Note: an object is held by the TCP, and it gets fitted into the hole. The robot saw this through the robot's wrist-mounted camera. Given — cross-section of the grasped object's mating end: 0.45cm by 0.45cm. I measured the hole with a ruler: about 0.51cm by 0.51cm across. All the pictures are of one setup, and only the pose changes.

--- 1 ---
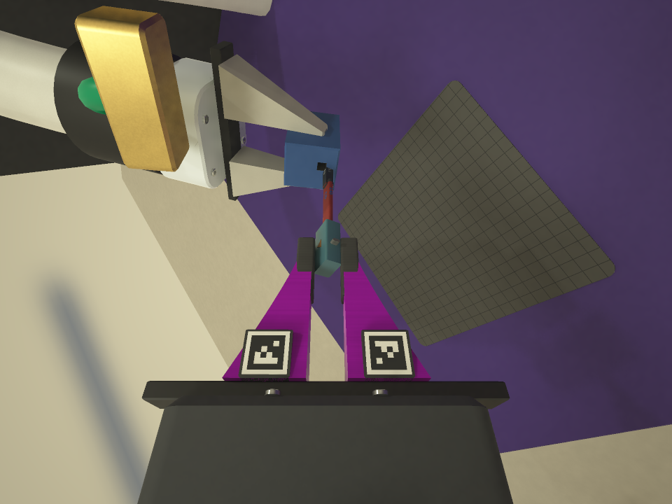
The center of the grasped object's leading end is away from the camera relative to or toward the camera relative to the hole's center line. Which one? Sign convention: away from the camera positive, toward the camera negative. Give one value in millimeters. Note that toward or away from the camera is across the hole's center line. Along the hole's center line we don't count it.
+1.8

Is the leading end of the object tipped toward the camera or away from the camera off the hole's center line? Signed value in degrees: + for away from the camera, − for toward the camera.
-7

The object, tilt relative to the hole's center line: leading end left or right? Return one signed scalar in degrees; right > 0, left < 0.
-1

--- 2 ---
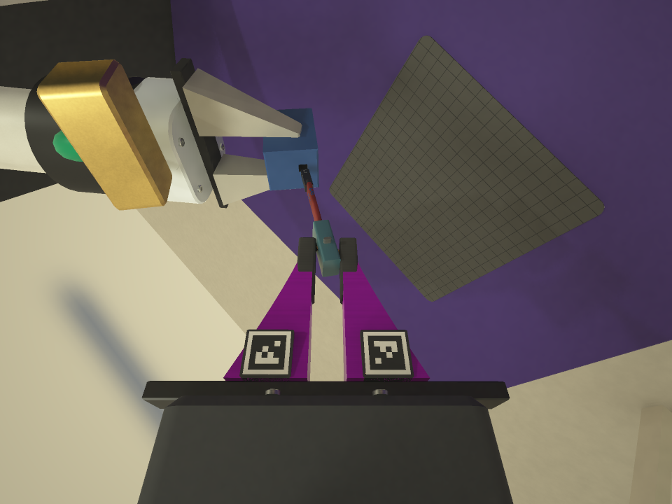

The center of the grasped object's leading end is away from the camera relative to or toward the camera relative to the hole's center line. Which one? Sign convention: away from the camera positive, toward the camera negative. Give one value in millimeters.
-1.0

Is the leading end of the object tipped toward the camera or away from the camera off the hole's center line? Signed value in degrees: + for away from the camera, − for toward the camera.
0

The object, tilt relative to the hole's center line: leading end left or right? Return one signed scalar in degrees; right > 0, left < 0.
-6

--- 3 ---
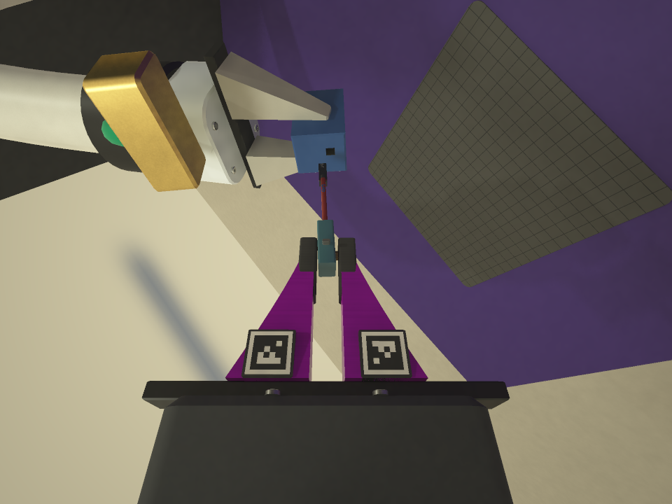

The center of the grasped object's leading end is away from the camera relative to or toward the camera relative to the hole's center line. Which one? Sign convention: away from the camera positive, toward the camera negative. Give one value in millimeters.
+0.3

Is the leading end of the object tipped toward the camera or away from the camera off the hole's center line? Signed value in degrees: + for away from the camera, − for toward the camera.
0

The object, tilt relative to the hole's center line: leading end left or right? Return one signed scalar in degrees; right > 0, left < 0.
-2

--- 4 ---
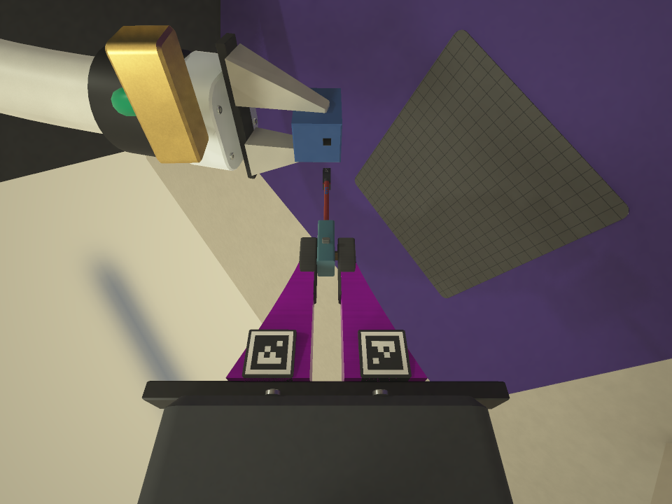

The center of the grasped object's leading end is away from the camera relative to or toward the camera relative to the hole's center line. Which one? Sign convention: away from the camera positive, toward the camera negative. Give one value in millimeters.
0.0

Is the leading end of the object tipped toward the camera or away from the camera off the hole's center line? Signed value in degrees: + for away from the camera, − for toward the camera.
0

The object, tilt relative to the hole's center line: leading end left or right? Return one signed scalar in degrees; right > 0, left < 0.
0

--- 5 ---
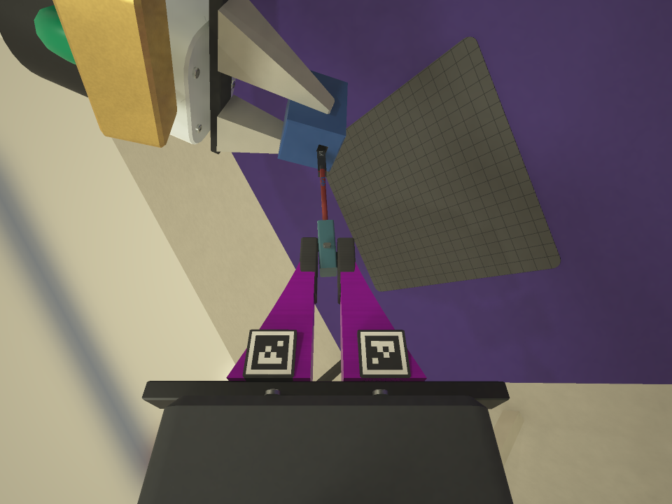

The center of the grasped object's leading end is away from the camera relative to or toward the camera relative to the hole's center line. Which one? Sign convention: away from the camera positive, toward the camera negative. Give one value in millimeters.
+2.5

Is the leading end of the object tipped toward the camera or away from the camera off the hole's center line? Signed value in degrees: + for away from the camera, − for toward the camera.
-5

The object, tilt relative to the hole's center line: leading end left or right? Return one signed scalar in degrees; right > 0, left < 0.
-7

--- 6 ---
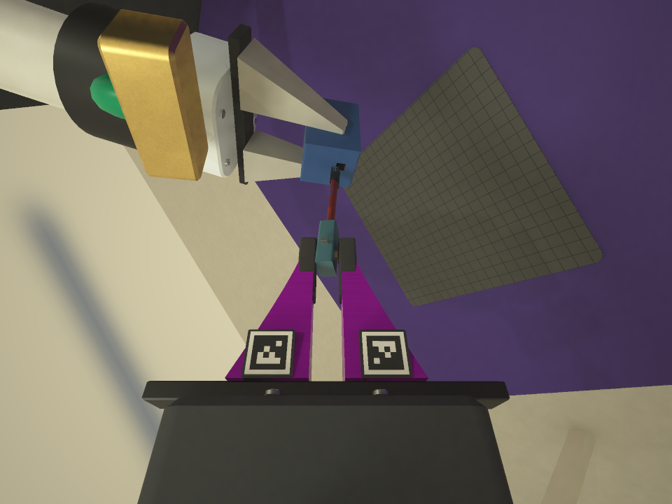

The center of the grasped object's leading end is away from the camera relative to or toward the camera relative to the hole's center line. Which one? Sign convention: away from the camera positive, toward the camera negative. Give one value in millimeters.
+1.6

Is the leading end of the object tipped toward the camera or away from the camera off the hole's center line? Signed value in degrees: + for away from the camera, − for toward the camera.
+3

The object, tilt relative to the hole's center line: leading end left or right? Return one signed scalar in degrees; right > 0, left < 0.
+4

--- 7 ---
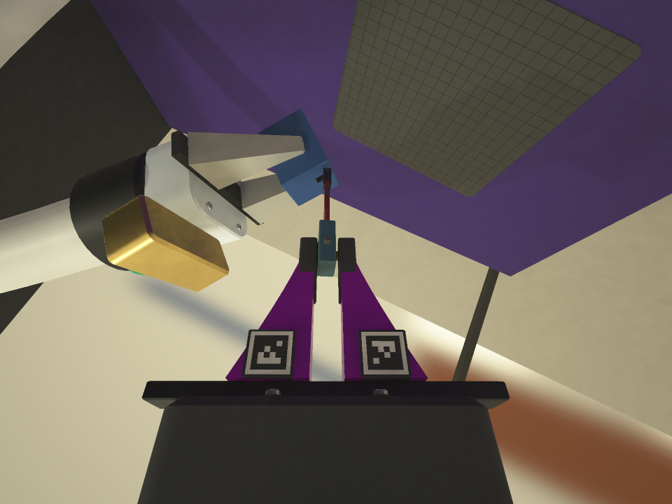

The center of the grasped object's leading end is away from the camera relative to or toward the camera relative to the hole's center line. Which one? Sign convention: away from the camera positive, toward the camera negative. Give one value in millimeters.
-8.1

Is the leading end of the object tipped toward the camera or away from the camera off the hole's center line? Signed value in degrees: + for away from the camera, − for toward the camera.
+19

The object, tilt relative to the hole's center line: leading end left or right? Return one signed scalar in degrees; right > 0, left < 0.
+18

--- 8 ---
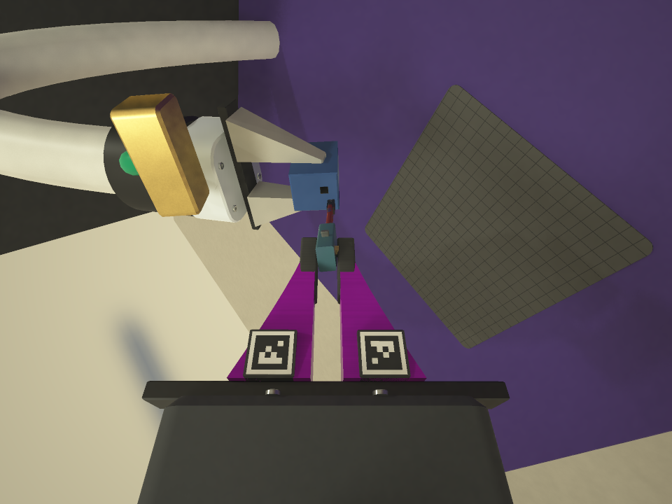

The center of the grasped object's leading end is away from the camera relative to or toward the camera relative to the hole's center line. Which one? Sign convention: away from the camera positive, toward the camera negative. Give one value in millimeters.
+1.5

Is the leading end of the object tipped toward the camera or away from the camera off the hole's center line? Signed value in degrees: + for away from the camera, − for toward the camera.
+14

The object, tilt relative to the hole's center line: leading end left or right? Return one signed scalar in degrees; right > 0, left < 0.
+2
